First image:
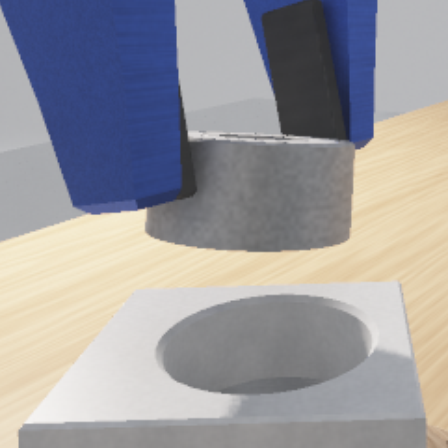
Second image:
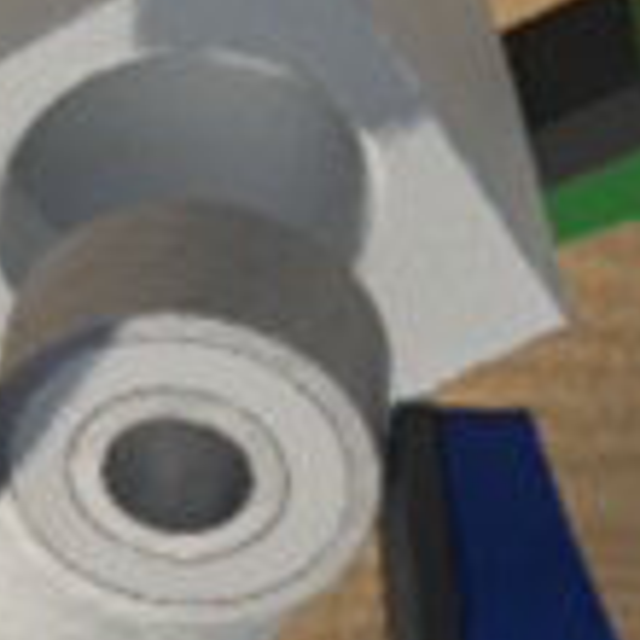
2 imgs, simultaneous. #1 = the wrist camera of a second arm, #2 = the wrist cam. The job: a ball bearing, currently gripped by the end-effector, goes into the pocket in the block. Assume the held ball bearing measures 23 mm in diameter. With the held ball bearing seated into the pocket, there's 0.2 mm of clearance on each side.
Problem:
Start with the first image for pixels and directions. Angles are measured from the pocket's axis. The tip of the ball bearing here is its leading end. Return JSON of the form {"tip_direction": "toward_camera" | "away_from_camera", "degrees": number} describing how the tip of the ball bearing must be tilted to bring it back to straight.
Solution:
{"tip_direction": "away_from_camera", "degrees": 6}

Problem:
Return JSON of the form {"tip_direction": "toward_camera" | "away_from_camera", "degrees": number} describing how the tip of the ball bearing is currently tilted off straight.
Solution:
{"tip_direction": "toward_camera", "degrees": 6}

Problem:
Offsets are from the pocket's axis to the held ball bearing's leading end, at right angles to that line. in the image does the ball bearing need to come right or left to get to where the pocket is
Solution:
right

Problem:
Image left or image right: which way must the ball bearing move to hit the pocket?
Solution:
Image right

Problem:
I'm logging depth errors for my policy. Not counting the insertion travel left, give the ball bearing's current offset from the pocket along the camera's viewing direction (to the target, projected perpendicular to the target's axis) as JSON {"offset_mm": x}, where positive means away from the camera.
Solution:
{"offset_mm": 1.4}

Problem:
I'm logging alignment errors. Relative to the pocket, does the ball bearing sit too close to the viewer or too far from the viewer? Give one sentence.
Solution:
It sits too far from the viewer.

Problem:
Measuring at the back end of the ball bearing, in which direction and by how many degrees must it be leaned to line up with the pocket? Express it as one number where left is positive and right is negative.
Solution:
+6°

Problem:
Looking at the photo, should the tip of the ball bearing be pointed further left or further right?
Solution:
It should be pointed further right.

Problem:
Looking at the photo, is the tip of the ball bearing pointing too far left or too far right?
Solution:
It's pointing too far left.
